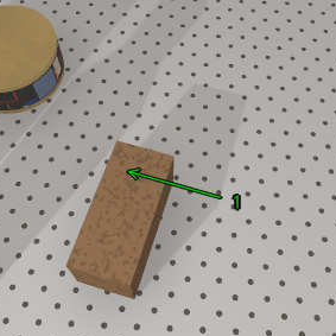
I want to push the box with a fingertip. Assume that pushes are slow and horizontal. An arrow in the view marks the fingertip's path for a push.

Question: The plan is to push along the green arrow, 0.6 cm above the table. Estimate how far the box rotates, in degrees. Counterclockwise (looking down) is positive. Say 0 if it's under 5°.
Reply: 46
